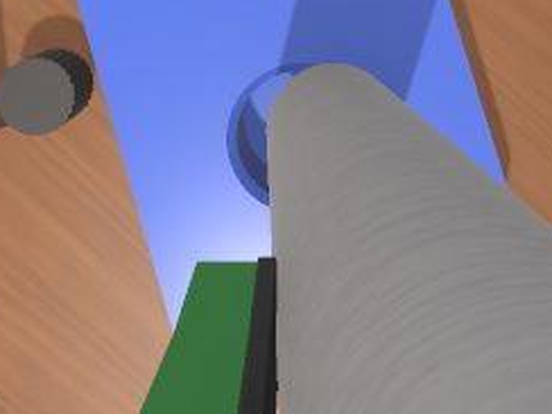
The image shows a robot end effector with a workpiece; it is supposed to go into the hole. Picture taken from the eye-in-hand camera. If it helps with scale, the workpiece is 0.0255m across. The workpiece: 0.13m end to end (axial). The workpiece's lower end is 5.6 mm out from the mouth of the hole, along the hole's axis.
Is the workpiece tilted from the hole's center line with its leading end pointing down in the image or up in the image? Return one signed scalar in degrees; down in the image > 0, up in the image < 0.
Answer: 3
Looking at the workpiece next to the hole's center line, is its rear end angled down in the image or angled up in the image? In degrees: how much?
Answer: up, 3°
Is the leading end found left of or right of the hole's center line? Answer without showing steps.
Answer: right
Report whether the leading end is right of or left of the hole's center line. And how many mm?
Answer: right, 6.2 mm
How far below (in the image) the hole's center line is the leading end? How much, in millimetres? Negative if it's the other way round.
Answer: -2.9
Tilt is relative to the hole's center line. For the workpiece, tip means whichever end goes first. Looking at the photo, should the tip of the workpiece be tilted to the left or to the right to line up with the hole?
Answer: To the right.
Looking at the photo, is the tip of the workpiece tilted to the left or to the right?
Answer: To the left.
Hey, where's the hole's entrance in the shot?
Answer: (301, 138)
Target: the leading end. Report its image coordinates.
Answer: (333, 130)
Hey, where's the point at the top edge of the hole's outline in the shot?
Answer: (301, 72)
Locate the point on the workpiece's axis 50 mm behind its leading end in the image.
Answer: (372, 210)
